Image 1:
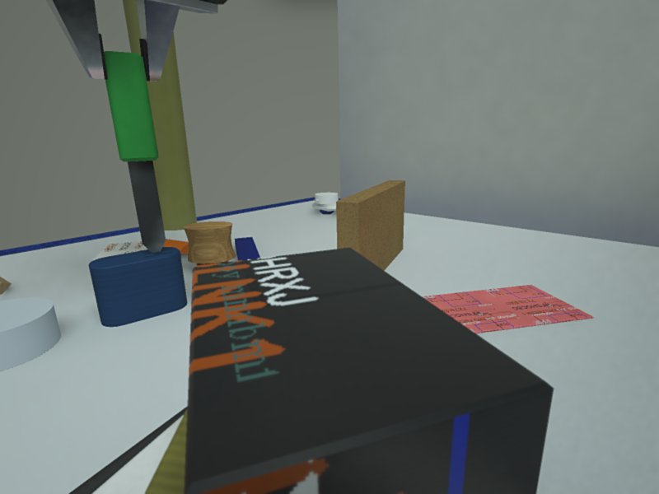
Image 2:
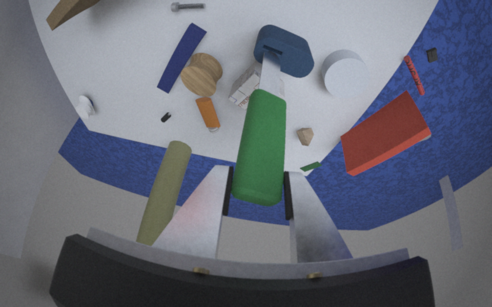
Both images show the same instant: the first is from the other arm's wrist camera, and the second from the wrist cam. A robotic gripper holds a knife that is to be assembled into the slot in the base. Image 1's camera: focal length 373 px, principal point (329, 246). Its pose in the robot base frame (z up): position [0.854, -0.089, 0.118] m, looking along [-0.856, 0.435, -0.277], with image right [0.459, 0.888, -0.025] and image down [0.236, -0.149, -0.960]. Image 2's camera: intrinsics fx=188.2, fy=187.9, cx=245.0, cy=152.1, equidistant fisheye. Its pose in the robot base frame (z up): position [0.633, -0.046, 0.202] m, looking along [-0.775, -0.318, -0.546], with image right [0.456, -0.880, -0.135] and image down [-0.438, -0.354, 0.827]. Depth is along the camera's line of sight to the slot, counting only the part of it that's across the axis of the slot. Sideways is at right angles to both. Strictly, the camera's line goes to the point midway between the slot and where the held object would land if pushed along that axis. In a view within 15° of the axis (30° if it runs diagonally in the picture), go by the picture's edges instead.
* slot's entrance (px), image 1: (157, 253)
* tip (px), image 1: (155, 252)
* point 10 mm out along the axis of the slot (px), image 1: (155, 240)
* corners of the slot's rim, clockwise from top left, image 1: (143, 255), (170, 250), (171, 252), (144, 256)
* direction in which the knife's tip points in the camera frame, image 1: [0.06, 0.97, 0.24]
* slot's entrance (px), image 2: (272, 50)
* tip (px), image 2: (272, 52)
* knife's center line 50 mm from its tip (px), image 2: (269, 85)
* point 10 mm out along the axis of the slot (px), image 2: (272, 55)
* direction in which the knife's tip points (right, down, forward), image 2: [0.15, -0.85, 0.50]
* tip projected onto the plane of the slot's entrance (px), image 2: (272, 51)
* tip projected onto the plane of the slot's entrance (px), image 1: (156, 253)
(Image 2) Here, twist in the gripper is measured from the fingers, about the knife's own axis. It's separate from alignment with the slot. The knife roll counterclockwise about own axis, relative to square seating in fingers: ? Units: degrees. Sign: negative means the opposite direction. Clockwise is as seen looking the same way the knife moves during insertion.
-22
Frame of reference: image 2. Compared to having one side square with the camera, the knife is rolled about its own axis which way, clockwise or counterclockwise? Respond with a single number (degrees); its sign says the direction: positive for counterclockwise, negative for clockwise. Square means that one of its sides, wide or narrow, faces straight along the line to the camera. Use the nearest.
-25
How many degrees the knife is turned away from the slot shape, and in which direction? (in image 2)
7° clockwise
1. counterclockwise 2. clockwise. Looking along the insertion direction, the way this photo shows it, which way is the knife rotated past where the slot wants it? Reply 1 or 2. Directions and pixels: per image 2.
2
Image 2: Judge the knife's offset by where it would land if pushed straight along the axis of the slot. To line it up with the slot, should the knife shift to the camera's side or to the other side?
the camera's side
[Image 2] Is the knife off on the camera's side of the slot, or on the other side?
the other side
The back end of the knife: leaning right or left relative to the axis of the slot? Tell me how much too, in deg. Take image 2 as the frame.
left, 1 degree
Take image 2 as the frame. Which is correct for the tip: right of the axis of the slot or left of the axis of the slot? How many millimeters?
0 mm
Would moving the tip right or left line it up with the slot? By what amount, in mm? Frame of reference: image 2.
0 mm
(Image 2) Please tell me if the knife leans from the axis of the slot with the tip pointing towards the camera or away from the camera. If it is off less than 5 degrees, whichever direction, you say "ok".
ok
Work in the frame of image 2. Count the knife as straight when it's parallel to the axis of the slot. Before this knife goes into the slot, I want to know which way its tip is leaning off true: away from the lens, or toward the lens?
Toward the lens
